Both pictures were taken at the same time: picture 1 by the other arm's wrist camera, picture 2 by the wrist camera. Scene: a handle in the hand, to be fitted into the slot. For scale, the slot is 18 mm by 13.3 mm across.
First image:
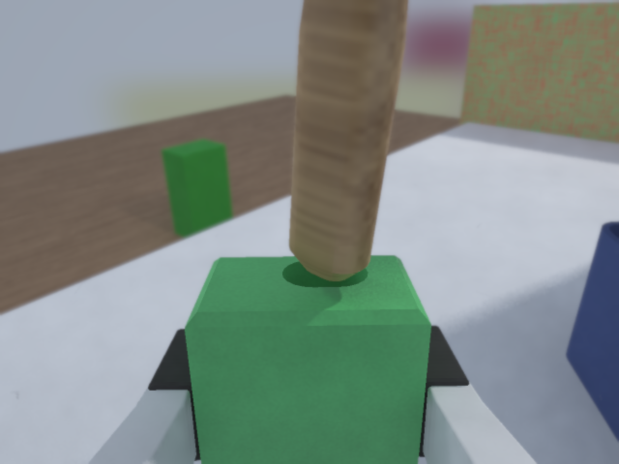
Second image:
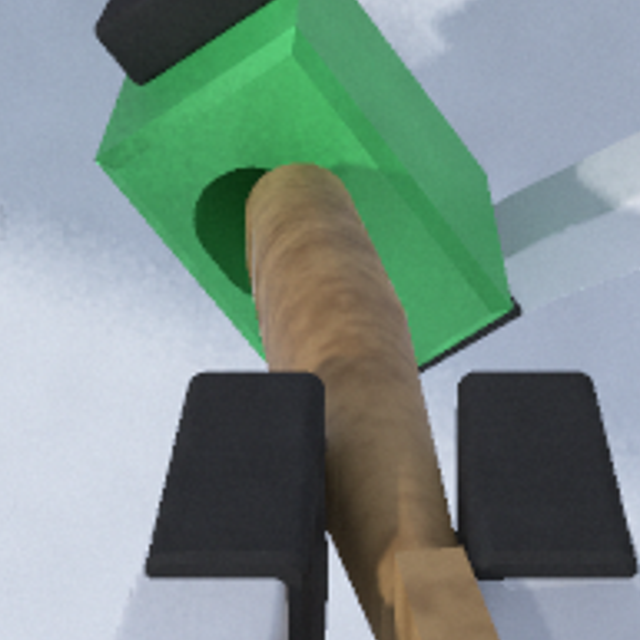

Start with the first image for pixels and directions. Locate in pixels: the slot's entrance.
x=325, y=272

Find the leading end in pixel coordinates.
x=327, y=267

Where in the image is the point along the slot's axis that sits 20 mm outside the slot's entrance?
x=325, y=179

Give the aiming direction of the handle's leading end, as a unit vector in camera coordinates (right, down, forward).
[-0.06, 0.84, 0.53]

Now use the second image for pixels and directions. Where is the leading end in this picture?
x=296, y=225

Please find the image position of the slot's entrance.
x=264, y=235

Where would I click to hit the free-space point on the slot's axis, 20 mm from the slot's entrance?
x=254, y=323

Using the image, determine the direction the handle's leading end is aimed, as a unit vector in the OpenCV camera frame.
[-0.15, -0.17, 0.97]

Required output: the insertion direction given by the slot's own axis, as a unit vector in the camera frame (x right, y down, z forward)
[-0.03, -0.35, 0.94]

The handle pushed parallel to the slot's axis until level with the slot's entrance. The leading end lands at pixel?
x=297, y=212

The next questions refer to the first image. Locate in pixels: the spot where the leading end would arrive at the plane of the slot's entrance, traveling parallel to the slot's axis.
x=327, y=282

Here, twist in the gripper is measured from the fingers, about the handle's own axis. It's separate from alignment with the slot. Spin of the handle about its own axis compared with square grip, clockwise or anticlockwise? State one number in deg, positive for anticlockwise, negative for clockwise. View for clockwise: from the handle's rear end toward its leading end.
1

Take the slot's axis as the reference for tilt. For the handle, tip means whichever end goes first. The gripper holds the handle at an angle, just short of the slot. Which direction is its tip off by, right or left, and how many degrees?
Left, 5 degrees

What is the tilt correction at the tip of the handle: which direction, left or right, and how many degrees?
Right, 5°

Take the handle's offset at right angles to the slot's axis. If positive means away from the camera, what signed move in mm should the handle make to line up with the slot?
+4.8 mm

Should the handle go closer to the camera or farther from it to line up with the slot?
Farther

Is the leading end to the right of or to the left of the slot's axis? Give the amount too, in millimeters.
right, 0.5 mm

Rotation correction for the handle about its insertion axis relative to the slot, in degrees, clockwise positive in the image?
-35

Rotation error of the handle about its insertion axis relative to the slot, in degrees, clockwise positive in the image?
+35

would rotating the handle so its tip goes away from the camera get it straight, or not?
no

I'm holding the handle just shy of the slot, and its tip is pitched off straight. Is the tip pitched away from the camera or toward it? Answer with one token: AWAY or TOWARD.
AWAY

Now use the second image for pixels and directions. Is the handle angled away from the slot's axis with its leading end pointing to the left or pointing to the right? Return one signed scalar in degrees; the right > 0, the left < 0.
-6

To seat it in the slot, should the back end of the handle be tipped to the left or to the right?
left
